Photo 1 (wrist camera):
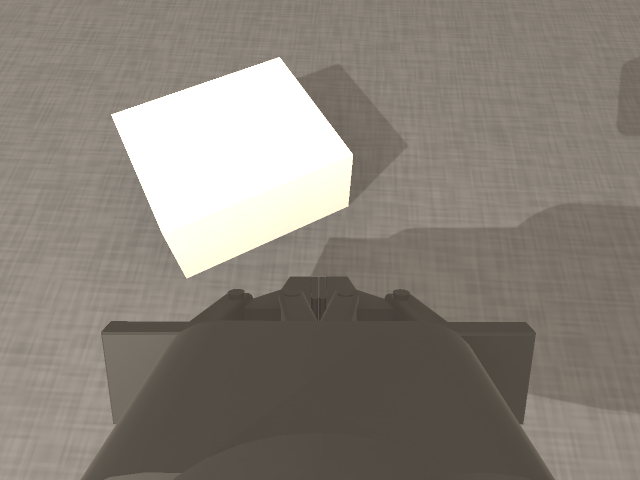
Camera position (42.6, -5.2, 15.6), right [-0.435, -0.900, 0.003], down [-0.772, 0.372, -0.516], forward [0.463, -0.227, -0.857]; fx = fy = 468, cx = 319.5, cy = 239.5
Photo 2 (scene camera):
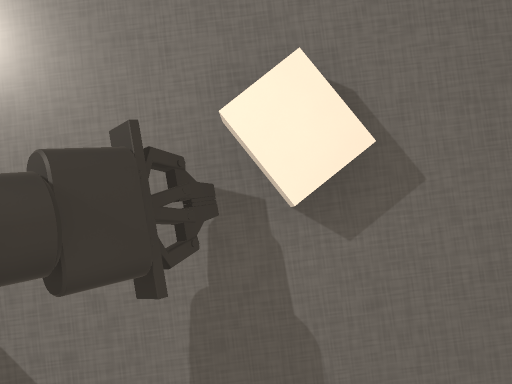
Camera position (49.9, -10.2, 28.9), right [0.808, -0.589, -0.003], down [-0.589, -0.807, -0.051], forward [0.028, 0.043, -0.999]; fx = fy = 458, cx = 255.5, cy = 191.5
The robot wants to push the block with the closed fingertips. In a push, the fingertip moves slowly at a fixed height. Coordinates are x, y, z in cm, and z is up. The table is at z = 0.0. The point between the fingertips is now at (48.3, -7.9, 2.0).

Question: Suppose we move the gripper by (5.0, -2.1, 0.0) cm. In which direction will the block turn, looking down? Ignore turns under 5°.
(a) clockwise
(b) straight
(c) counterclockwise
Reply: c

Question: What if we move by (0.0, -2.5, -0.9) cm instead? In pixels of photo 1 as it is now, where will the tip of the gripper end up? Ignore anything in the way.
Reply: (383, 271)

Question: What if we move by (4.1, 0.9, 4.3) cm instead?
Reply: (225, 114)

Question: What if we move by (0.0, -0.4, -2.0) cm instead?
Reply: (327, 310)

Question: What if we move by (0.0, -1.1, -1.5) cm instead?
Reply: (347, 296)

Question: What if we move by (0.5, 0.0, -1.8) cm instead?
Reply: (312, 299)

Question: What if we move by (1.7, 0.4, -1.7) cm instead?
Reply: (287, 275)

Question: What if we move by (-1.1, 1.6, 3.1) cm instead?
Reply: (279, 299)
